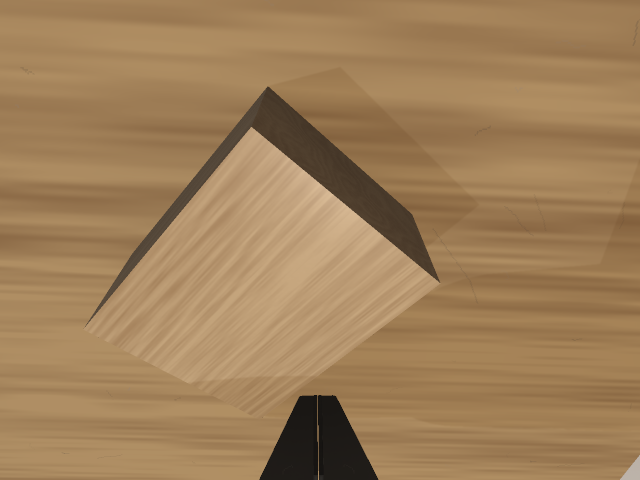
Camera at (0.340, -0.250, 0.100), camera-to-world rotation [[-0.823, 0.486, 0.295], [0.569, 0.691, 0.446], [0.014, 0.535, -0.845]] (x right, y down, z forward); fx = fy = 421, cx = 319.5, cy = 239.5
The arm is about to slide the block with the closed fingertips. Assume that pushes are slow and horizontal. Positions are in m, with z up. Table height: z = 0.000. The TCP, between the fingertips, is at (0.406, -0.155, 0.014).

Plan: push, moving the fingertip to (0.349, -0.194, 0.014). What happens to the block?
It slides, and turns counterclockwise by about 15° (seen from above).

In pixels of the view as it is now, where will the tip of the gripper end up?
(417, 224)

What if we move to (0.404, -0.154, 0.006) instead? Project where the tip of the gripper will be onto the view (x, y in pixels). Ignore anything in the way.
(323, 377)
